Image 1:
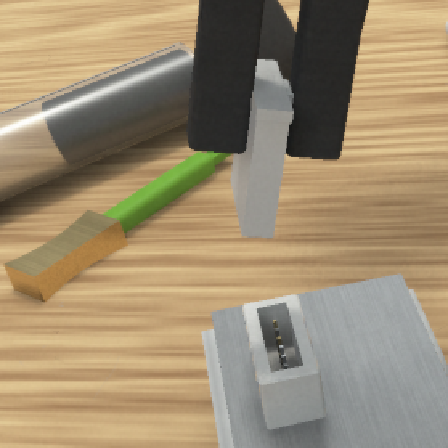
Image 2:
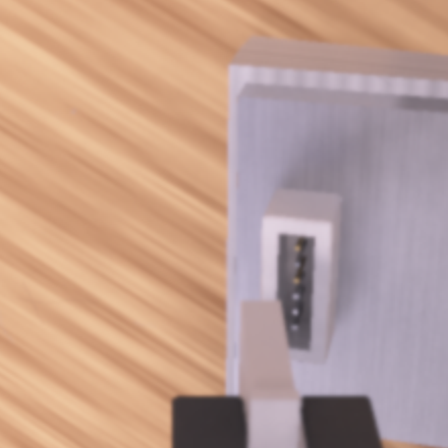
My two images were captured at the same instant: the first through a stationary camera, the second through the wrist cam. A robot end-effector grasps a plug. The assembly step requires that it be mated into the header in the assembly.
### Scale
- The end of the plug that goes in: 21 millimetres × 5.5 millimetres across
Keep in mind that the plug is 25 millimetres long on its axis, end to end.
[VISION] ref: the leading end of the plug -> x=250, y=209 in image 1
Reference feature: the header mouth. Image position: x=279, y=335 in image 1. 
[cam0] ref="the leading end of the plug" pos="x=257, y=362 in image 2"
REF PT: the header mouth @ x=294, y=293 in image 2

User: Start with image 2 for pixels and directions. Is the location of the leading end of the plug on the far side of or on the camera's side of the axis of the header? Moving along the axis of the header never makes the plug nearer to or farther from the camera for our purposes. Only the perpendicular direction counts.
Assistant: camera's side
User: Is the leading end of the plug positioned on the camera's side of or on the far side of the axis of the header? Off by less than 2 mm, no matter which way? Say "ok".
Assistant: camera's side
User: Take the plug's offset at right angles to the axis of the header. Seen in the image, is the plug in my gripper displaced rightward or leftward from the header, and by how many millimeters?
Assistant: Leftward, 1.9 mm
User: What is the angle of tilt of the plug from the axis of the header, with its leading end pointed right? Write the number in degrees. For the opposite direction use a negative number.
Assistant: -15
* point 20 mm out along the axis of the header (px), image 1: x=264, y=247
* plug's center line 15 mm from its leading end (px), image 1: x=260, y=134
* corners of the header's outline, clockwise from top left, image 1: x=256, y=308, x=286, y=302, x=303, y=365, x=271, y=372
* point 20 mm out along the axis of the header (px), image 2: x=272, y=359
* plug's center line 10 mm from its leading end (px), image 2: x=263, y=404
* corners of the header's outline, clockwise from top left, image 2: x=278, y=232, x=315, y=236, x=310, y=351, x=274, y=346
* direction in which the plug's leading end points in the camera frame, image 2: [0.00, -0.43, 0.90]
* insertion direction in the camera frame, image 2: [0.26, -0.41, 0.87]
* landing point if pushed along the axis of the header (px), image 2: x=288, y=274
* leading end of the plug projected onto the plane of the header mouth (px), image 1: x=271, y=327
